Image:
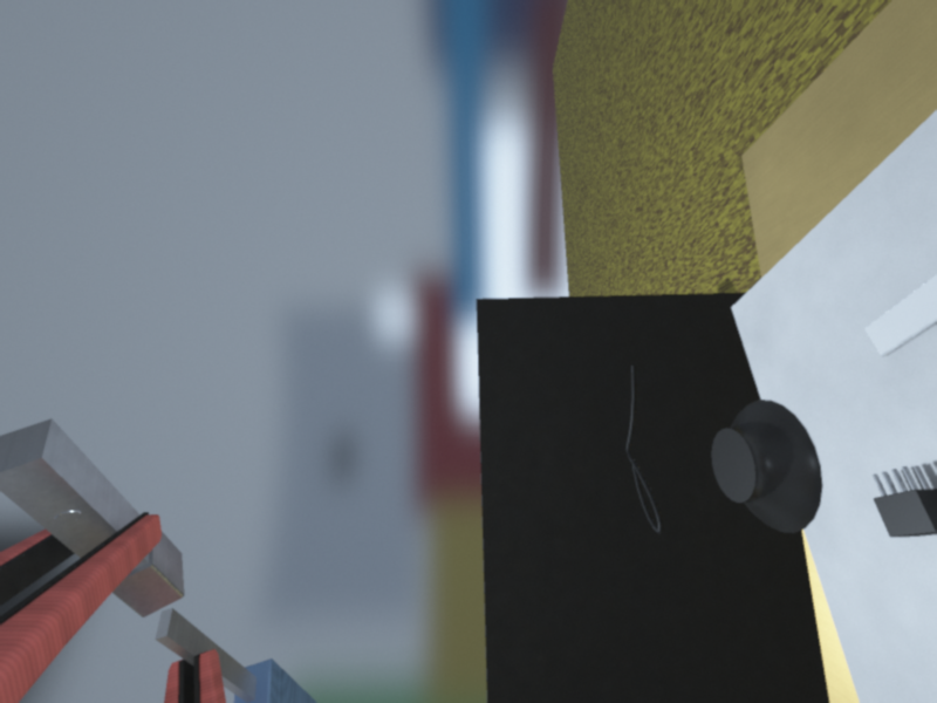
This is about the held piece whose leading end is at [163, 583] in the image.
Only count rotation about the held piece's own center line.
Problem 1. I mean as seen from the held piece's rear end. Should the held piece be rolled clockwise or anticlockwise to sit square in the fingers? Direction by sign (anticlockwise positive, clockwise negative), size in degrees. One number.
-31.5
